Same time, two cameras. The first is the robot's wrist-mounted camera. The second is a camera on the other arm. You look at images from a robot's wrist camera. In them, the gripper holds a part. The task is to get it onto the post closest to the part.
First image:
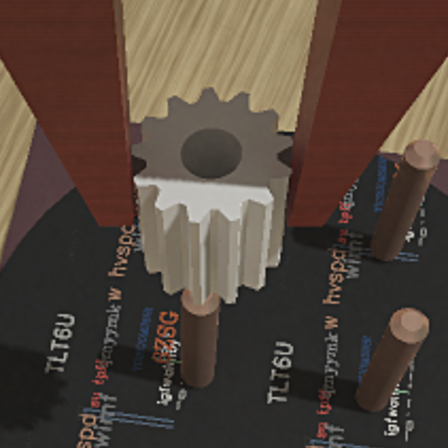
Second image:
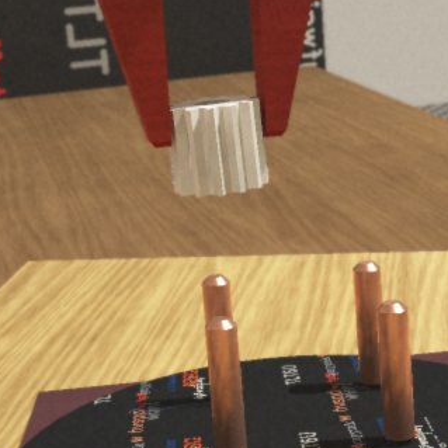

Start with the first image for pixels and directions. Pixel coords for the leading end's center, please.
(211, 244)
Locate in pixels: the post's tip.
(201, 293)
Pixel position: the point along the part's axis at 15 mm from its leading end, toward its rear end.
(211, 181)
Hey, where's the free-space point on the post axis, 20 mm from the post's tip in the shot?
(203, 235)
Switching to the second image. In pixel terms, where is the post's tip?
(220, 318)
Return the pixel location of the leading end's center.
(221, 186)
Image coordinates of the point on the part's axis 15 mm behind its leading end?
(214, 126)
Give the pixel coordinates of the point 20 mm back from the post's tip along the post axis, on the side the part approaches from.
(213, 244)
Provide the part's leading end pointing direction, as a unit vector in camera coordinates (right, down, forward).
[0.10, 0.98, 0.19]
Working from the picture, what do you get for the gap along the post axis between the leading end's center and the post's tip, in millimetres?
37.4 mm
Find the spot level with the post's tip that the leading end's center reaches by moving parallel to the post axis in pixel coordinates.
(234, 333)
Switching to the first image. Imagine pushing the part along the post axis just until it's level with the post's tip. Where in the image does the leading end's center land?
(205, 354)
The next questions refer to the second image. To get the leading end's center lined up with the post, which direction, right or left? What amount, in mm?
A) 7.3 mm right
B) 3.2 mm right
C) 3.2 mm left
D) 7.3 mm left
C
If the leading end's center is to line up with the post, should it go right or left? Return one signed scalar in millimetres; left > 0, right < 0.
+3.2
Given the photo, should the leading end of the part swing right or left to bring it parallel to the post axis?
Left
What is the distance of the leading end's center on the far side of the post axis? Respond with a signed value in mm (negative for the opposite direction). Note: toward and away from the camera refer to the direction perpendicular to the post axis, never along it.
-14.4
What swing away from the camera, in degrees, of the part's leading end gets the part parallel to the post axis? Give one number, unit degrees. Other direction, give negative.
-1
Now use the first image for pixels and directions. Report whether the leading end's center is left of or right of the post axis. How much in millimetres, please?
Right, 1.5 mm
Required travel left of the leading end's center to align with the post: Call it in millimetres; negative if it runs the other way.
+1.5
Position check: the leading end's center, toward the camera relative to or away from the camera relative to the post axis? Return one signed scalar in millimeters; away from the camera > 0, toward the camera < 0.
-14.6
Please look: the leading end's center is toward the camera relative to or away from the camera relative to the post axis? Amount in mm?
Toward, 14.6 mm
